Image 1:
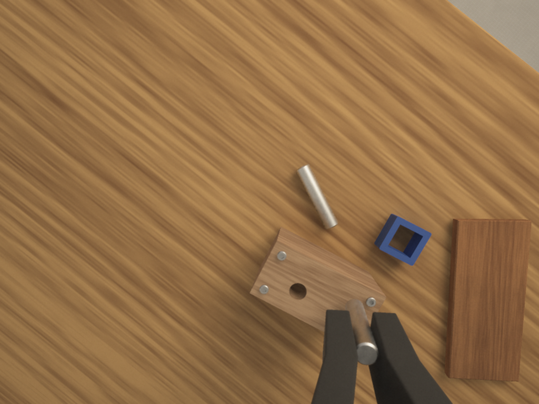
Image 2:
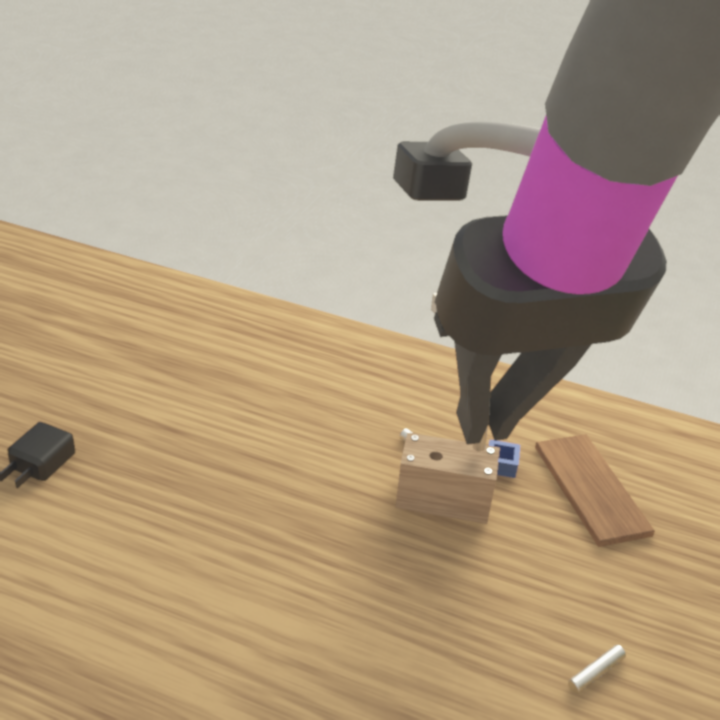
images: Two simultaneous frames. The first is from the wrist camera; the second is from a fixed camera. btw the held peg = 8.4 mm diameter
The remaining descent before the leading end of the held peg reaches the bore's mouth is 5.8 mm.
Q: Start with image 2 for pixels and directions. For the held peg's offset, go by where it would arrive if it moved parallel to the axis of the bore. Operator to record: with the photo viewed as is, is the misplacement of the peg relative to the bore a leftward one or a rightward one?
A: Rightward
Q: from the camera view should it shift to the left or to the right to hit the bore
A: to the left
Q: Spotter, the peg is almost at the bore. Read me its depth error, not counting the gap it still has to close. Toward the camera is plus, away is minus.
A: -8.2 mm
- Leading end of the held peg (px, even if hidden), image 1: (354, 306)
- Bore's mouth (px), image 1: (297, 291)
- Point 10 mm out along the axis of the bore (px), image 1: (297, 299)
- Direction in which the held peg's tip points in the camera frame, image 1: [0.16, -0.10, 0.98]
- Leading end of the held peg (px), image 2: (478, 447)
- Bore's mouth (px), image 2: (436, 456)
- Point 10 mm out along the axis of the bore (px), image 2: (437, 444)
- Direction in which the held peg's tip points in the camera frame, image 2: [0.01, 0.79, 0.61]
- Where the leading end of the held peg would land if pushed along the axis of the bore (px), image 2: (477, 454)
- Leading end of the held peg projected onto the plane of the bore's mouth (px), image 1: (352, 301)
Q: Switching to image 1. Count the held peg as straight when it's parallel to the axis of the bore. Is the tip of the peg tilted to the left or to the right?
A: The tip is tilted to the right.
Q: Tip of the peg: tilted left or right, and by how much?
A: Right by 3.9°
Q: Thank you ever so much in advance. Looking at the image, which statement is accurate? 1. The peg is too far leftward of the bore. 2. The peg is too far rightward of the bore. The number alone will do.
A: 2
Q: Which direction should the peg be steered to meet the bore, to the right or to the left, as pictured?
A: It should be steered to the left.
